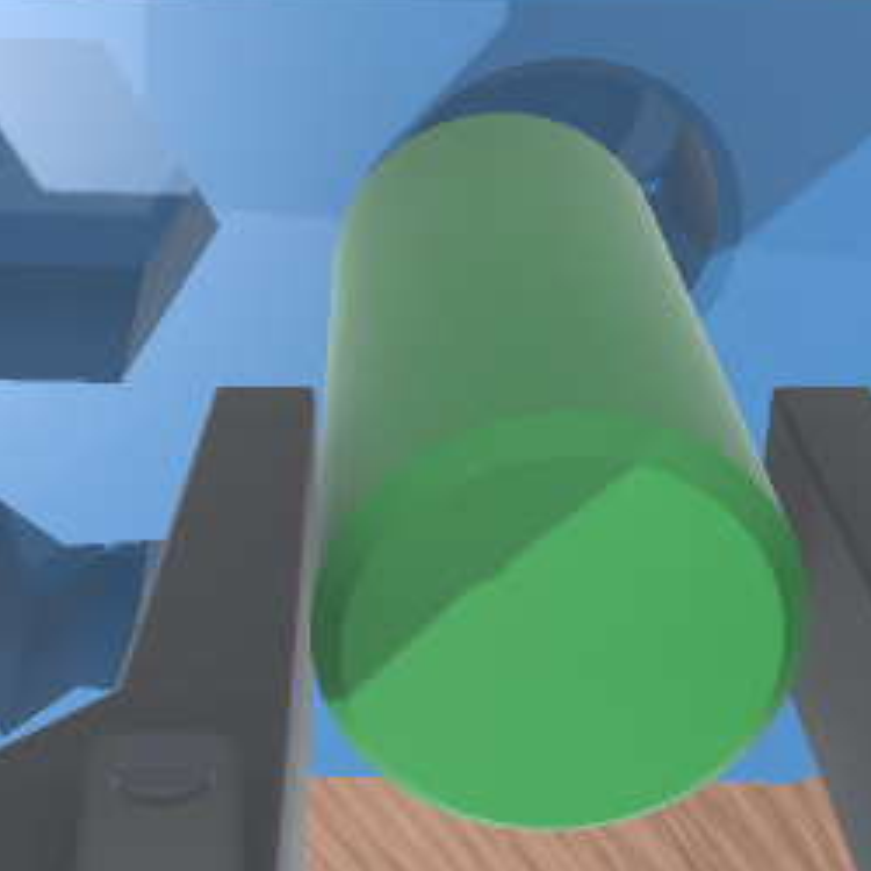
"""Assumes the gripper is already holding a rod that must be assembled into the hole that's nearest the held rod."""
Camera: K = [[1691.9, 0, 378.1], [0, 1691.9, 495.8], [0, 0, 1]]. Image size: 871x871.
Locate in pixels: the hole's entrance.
[558, 234]

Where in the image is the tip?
[495, 266]

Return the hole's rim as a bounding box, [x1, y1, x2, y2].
[396, 79, 721, 374]

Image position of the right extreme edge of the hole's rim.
[720, 199]

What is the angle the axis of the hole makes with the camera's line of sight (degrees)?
27

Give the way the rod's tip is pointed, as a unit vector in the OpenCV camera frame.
[0.00, -0.47, 0.88]

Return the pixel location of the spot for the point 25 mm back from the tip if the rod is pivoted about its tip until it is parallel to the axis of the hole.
[517, 400]

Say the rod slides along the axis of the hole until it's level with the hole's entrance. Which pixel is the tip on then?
[494, 258]

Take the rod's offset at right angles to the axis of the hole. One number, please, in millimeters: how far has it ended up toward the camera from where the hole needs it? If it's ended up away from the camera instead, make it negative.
-1 mm

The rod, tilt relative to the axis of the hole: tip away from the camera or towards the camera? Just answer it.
away

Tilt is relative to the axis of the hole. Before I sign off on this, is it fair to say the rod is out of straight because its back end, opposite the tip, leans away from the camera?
No

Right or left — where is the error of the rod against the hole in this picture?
Left

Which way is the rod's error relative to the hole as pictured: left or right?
Left
